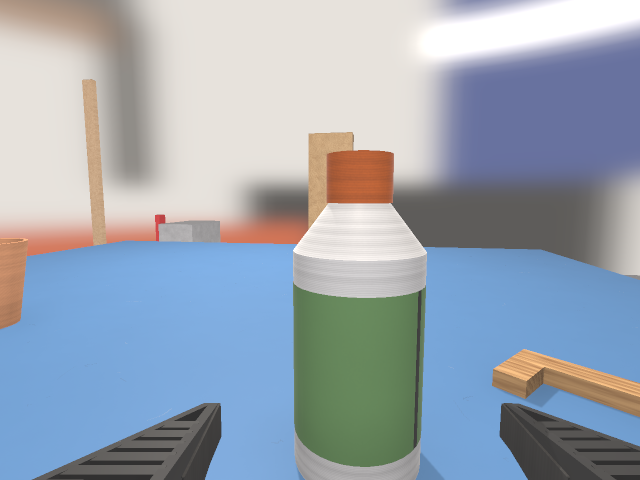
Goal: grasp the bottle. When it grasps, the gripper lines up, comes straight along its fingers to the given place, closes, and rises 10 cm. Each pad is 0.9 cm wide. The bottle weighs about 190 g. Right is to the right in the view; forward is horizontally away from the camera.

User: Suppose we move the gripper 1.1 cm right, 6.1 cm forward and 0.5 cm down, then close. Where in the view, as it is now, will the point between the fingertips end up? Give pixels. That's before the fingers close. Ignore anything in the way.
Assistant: [369, 346]

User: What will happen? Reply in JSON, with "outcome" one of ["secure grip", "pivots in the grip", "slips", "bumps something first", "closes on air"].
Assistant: {"outcome": "secure grip"}

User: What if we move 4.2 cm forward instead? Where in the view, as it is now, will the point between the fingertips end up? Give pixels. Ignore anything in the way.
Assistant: [348, 353]

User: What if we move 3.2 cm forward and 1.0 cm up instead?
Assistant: [350, 339]

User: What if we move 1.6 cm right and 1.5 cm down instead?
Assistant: [418, 469]

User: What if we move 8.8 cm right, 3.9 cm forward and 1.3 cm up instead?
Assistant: [586, 324]

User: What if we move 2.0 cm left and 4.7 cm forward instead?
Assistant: [297, 347]

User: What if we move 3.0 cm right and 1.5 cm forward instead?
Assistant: [452, 391]

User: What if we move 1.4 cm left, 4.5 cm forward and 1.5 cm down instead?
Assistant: [312, 385]

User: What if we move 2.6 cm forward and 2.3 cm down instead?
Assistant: [351, 437]
